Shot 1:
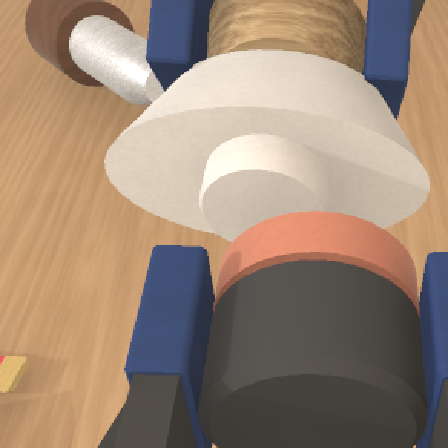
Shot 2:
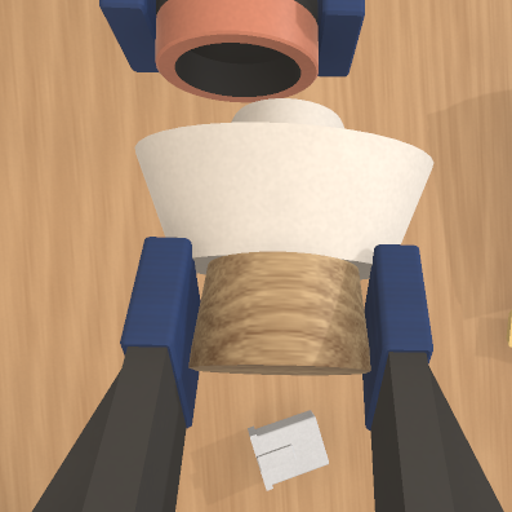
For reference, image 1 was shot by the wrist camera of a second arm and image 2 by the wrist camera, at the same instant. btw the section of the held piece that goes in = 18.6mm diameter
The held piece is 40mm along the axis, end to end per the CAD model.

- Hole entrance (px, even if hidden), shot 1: (318, 281)
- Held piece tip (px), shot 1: (263, 213)
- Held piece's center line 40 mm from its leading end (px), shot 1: (288, 41)
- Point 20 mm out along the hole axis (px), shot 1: (321, 185)
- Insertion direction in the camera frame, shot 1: [0.00, 0.76, -0.65]
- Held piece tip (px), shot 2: (288, 123)
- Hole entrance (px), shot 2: (238, 72)
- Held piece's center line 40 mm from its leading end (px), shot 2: (281, 368)
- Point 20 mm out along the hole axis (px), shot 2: (239, 188)
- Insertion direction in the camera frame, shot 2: [-0.02, -1.00, 0.09]
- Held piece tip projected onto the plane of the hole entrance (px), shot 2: (287, 65)
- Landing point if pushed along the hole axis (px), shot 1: (257, 264)

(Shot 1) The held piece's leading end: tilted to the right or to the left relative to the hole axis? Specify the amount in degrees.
Left, 2 degrees

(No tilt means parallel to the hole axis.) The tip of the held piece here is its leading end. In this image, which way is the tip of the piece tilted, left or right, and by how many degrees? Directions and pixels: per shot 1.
Left, 2 degrees

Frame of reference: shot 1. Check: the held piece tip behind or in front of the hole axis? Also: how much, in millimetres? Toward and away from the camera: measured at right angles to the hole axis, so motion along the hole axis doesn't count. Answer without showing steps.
In front, 2.5 mm

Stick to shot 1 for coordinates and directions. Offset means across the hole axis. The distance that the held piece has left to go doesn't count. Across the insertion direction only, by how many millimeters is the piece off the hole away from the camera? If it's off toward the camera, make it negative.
-2.5 mm

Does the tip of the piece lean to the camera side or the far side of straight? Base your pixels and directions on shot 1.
It leans to the far side, by 5°.

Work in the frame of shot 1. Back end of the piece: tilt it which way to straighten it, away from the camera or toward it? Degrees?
Away from the camera, 5°

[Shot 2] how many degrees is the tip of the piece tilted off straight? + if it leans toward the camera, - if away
-5°

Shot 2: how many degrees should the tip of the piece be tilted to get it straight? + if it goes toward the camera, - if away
+5°
